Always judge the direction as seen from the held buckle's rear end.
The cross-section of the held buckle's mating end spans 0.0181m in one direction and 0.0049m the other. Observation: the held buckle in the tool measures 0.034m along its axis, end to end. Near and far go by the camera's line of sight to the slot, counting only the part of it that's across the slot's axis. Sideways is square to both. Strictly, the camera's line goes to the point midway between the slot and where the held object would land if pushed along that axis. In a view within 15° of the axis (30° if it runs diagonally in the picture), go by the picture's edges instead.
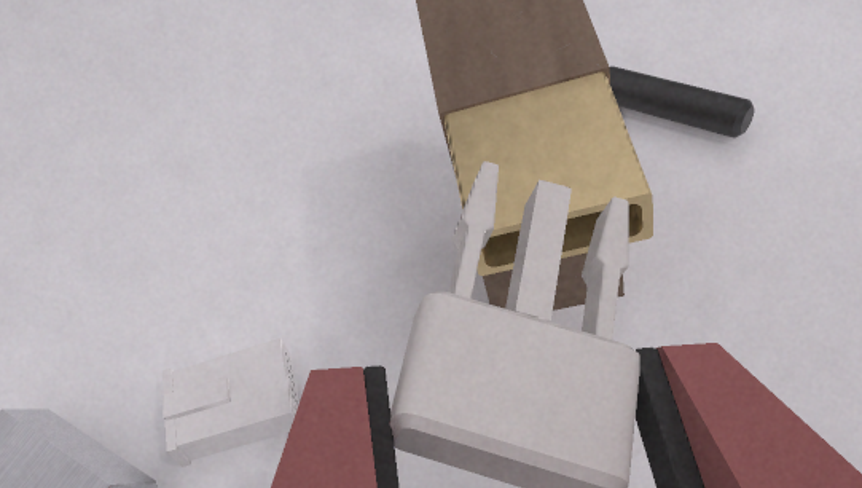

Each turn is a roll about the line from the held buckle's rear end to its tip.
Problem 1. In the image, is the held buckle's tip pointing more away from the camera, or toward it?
Away
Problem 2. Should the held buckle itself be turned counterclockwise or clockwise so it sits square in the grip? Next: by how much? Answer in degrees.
Counterclockwise, 10°
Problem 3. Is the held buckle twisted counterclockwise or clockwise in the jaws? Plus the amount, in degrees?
Clockwise, 10°
